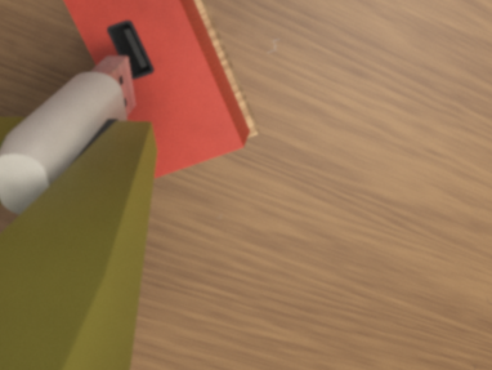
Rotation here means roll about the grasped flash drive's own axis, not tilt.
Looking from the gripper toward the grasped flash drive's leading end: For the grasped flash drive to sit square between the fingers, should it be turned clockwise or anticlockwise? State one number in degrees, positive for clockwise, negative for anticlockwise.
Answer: 0
